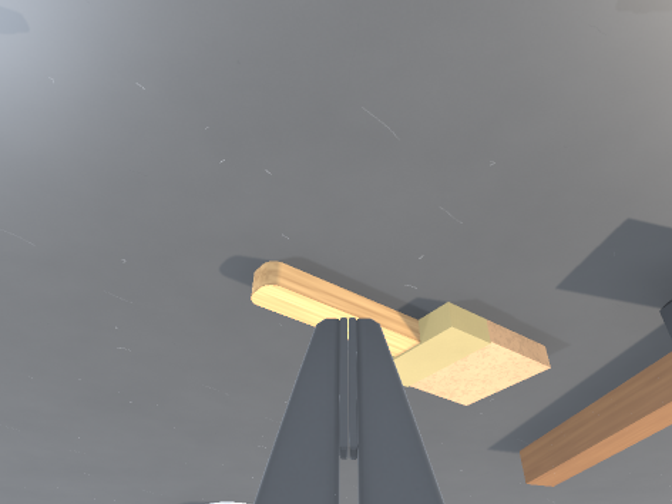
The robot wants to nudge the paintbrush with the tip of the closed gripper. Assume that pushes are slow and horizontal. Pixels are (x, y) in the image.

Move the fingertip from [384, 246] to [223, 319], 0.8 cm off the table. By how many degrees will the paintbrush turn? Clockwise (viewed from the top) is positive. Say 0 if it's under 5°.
-22
